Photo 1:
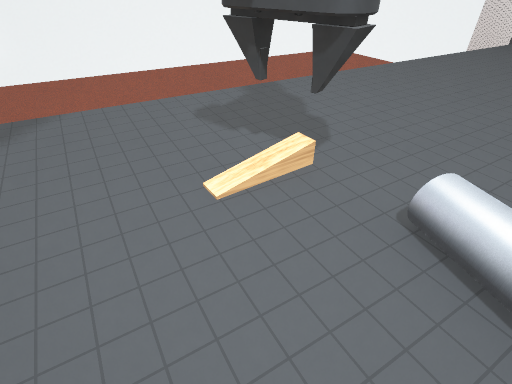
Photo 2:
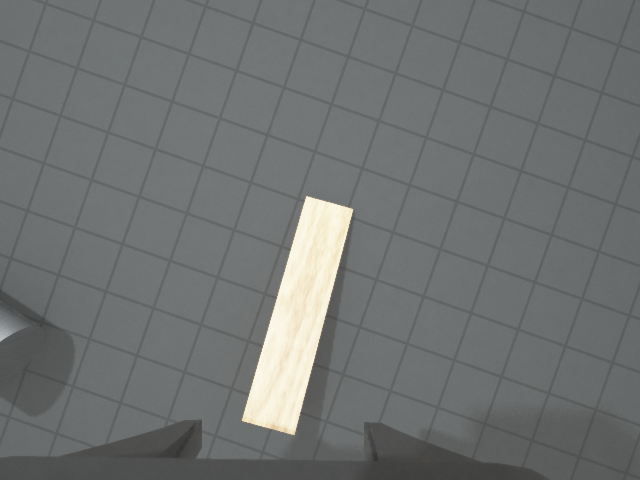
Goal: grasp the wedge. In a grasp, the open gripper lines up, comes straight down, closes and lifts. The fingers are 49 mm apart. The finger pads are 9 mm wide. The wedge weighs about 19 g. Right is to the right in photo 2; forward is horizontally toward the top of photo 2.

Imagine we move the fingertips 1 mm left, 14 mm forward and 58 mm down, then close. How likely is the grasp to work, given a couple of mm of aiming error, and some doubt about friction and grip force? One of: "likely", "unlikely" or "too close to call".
too close to call

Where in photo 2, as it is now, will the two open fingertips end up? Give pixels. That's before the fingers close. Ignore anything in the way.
[238, 336] and [346, 338]

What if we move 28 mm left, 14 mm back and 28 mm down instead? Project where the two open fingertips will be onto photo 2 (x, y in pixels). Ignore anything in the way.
[150, 433] and [280, 435]

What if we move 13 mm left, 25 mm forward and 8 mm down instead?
[169, 344] and [321, 346]

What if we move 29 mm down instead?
[225, 394] and [355, 396]
